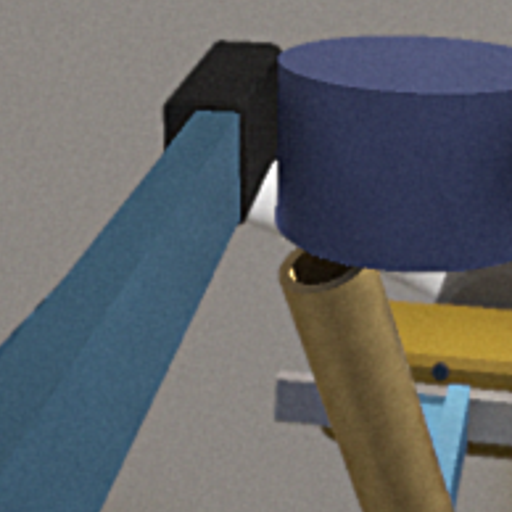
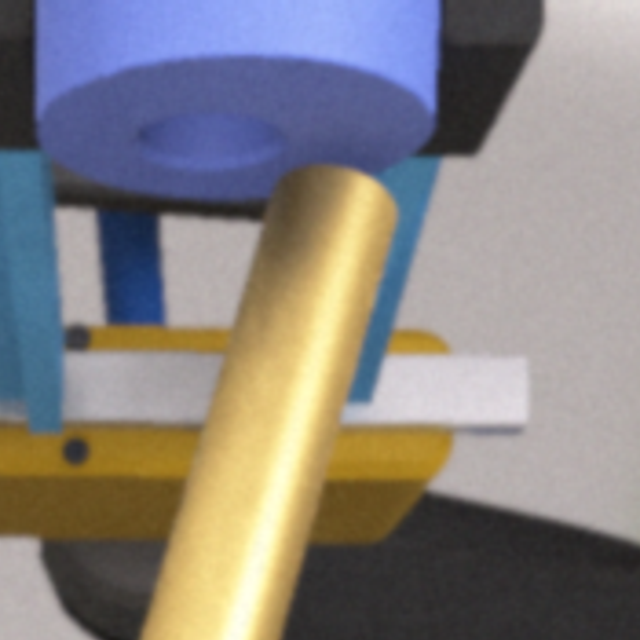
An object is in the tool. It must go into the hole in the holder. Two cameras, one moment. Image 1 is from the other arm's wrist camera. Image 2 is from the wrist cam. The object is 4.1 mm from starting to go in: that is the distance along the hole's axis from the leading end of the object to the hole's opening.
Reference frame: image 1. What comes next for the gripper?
Swing the object's rear end 16.5° to the left and 13.1° toward the viewer, pivoting on its tip. Move the object 13 mm to the right and 4 mm away from the viewer. Then slide it straight in.
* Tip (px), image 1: [325, 261]
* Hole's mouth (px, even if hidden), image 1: [427, 224]
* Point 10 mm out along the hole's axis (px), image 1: [424, 294]
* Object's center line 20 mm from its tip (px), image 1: [364, 379]
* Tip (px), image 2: [334, 206]
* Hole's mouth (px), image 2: [209, 142]
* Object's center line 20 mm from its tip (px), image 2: [281, 390]
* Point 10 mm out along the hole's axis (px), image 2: [206, 252]
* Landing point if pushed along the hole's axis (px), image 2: [335, 162]
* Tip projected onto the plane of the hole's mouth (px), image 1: [325, 231]
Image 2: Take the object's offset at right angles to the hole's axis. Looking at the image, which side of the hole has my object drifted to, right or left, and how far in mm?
Right, 12 mm
